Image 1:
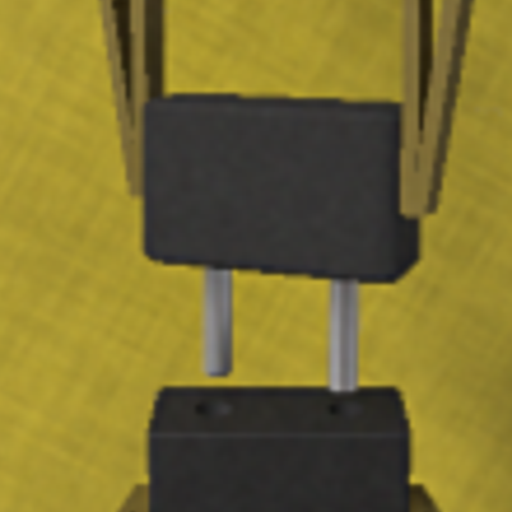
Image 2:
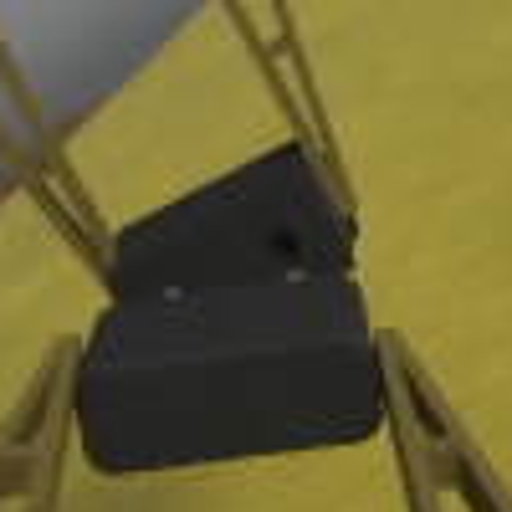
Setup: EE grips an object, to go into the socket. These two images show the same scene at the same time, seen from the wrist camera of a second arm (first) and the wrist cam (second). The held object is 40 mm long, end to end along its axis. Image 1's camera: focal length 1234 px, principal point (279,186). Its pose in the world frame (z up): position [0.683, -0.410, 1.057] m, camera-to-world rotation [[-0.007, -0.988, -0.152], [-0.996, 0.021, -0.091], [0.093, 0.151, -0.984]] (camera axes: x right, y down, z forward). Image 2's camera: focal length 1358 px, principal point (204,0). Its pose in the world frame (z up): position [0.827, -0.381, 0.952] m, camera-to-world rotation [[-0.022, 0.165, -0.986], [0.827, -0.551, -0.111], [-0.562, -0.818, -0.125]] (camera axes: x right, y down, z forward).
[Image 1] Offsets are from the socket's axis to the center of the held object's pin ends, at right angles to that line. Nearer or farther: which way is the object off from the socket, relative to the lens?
Farther

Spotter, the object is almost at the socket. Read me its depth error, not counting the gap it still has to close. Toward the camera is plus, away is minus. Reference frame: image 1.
-2.2 mm

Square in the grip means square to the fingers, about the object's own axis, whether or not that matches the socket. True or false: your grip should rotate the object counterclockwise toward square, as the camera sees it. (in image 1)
False

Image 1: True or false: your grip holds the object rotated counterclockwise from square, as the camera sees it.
True

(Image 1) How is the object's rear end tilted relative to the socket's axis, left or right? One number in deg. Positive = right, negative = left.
0

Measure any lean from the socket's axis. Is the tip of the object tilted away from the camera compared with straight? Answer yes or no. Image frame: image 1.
no

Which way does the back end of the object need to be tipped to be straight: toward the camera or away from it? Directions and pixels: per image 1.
The back end needs to be tipped toward the camera.

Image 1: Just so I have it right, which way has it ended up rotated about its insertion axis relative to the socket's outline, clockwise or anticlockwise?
Clockwise

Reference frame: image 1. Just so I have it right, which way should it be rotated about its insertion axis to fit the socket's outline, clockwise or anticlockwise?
Anticlockwise
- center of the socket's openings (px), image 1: (279,409)
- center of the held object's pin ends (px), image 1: (279,381)
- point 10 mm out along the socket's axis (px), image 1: (279,342)
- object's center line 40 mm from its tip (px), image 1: (281,103)
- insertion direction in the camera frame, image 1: [0.00, 0.97, 0.23]
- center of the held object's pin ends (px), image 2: (235,291)
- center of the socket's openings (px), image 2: (229,273)
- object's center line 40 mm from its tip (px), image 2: (227,406)
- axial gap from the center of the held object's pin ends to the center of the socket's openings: 3.3 mm
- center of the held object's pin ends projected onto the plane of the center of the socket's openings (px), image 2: (236,285)
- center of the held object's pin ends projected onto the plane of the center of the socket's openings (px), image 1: (279,403)

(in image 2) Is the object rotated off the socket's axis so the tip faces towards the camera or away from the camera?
towards
